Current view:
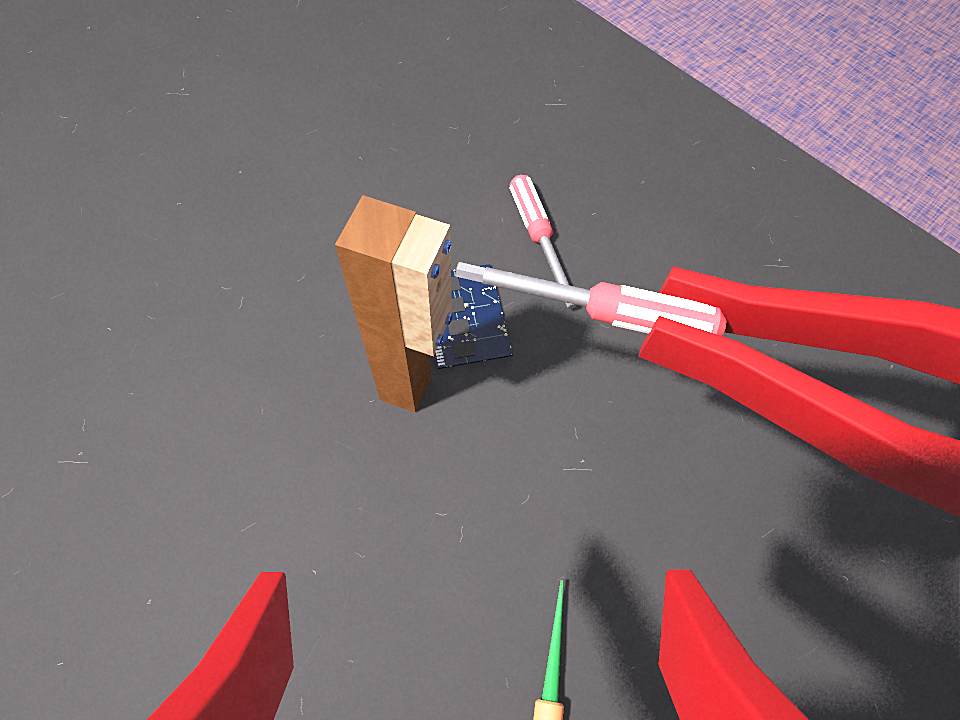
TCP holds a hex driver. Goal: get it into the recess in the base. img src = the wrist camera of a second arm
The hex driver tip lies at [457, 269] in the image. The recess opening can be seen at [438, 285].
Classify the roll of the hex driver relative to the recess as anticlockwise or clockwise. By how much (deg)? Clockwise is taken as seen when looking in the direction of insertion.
Unclear from this view: somewhere between 1 degree clockwise and 27 degrees anticlockwise. A closer look or another angle would help.
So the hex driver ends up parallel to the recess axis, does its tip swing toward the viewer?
no
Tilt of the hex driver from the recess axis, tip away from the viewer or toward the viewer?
toward
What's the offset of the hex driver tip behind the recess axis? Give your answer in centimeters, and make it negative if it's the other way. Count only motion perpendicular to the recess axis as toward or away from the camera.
-0.44
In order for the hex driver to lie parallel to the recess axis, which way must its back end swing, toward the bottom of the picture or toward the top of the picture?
down
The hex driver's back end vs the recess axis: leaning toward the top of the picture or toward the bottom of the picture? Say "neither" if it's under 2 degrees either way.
up
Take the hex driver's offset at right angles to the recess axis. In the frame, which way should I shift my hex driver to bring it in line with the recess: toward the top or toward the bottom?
bottom
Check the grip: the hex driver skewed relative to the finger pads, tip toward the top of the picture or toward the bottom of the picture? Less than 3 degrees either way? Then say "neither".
down
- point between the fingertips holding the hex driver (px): [655, 312]
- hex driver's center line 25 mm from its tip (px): [525, 284]
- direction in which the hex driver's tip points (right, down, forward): [-0.97, -0.23, 0.08]
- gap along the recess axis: 0.56 cm
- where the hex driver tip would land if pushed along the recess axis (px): [442, 264]
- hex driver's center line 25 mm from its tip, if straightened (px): [523, 290]
